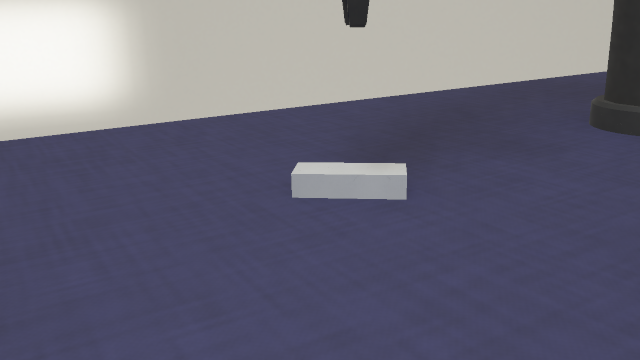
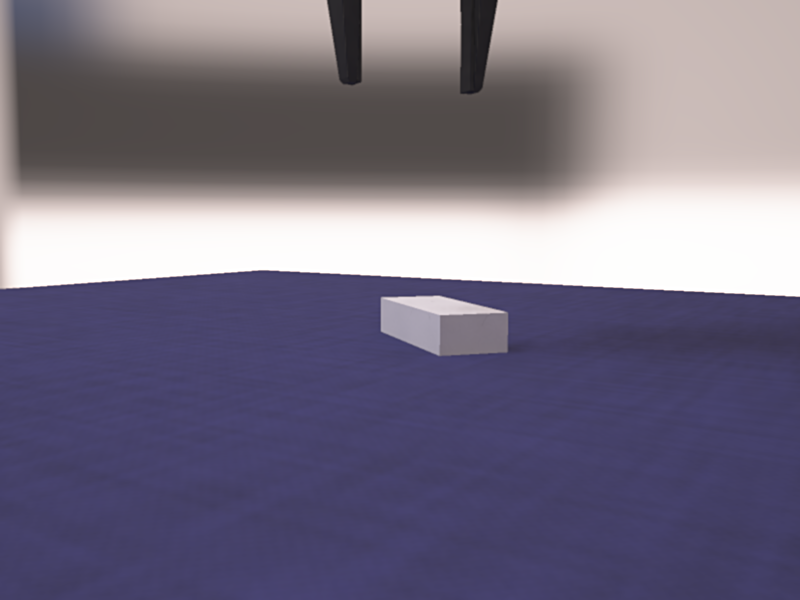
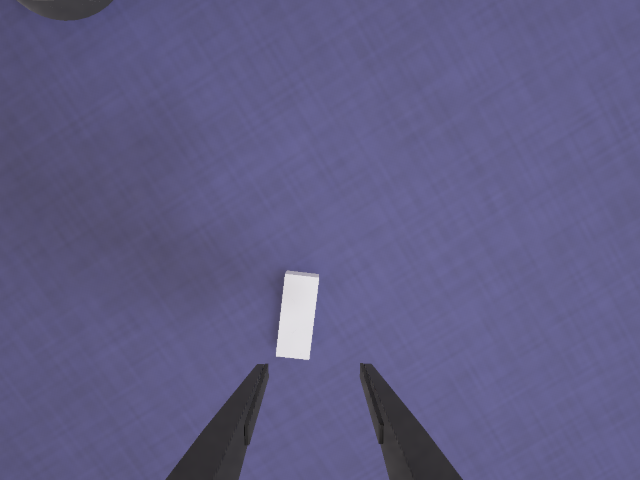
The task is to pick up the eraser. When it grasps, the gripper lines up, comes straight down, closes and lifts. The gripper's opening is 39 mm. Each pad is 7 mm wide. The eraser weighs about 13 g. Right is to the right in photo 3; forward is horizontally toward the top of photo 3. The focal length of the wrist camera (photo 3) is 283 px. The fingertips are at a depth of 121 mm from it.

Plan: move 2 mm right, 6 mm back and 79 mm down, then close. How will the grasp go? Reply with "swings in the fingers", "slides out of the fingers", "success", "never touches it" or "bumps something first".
bumps something first

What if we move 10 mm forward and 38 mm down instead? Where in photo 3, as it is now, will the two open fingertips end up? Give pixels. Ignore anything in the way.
(279, 317) and (349, 317)

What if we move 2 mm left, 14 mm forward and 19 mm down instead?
(269, 323) and (348, 323)

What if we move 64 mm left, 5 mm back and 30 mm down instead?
(157, 350) and (231, 350)

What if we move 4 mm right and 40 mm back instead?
(278, 457) and (367, 456)
